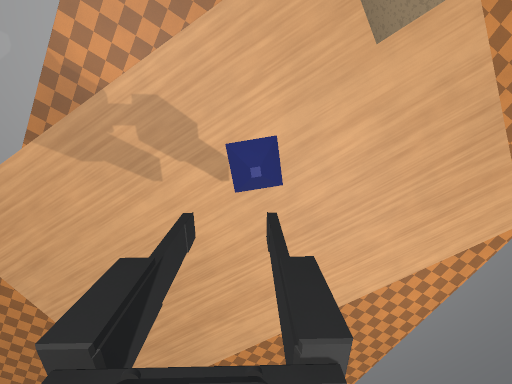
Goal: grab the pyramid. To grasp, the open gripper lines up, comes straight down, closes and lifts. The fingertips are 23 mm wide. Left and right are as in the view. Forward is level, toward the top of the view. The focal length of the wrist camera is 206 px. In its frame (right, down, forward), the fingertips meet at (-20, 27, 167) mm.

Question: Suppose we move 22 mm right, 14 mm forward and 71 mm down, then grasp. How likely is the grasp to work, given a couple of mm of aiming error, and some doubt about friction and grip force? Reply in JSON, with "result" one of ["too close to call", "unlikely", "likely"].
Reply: {"result": "too close to call"}

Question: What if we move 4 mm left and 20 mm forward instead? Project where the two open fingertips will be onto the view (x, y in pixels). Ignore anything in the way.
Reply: (186, 202) and (261, 202)

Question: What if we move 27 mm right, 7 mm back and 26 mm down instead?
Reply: (231, 218) and (292, 218)
